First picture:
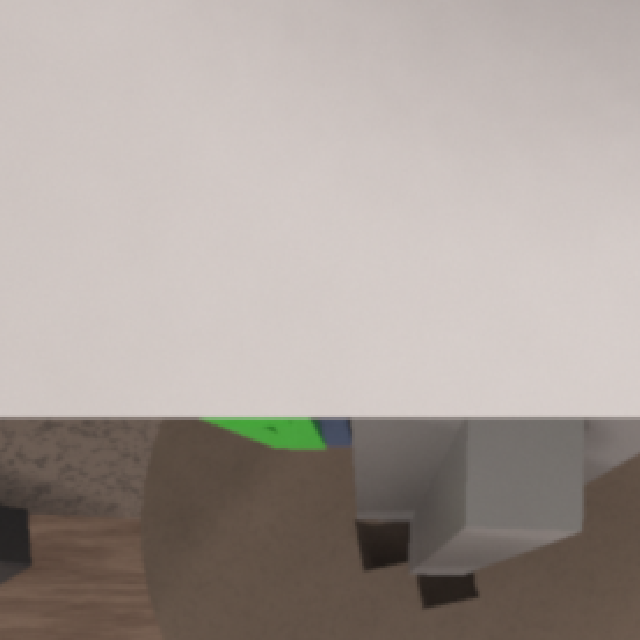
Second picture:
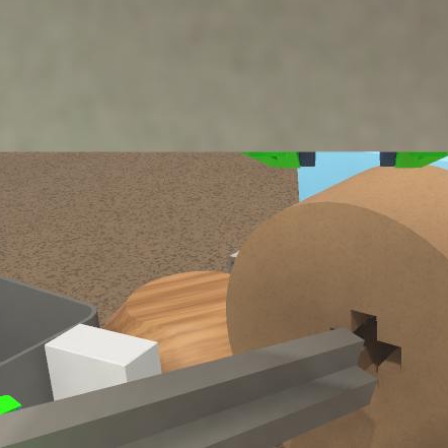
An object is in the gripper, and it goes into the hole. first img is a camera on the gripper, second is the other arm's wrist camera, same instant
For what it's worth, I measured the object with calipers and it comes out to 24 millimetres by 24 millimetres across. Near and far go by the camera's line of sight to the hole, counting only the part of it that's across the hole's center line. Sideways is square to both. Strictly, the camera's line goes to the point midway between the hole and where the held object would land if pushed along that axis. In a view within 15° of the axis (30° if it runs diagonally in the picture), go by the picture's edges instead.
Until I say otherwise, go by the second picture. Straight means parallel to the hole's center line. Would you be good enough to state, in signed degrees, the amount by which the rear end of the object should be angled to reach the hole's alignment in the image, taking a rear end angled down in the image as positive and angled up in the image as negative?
+14°
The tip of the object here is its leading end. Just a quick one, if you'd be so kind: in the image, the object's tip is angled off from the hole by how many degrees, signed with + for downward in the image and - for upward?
+14°
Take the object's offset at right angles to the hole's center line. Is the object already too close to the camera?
No
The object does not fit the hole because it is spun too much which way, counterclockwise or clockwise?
clockwise
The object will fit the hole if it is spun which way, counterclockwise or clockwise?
counterclockwise
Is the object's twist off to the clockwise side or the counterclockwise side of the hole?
clockwise
